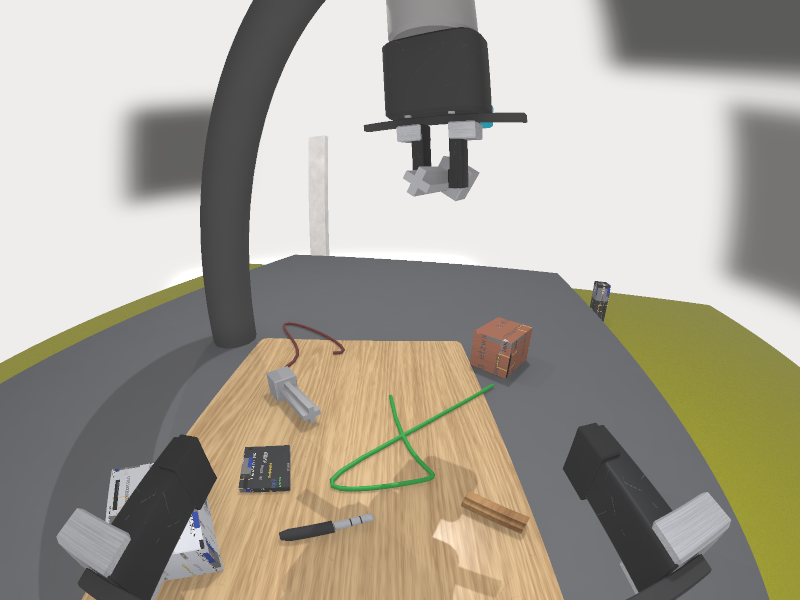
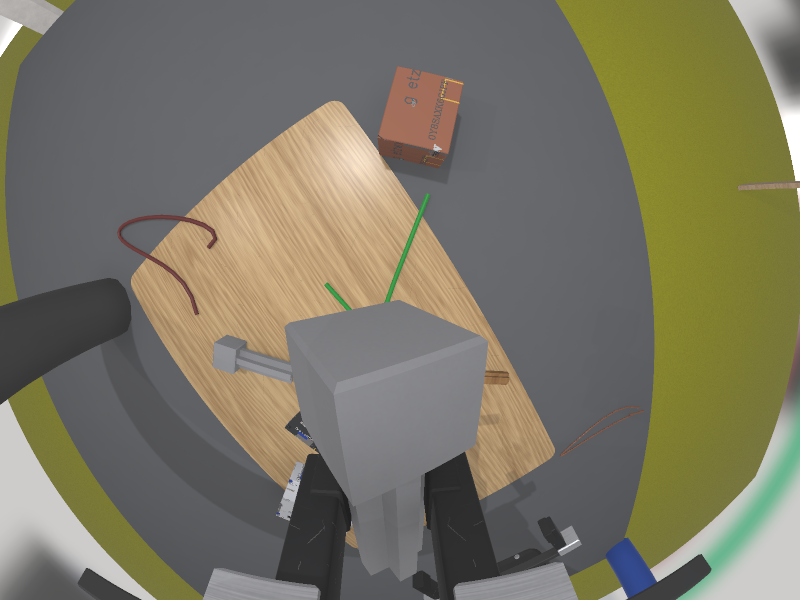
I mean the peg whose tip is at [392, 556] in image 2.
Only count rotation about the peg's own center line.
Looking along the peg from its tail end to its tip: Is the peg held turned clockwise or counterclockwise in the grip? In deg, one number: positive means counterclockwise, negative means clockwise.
30
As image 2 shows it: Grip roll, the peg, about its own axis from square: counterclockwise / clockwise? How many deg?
30° counterclockwise
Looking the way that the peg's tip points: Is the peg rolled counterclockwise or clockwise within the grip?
Counterclockwise
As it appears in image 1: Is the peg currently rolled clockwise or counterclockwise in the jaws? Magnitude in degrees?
30° clockwise
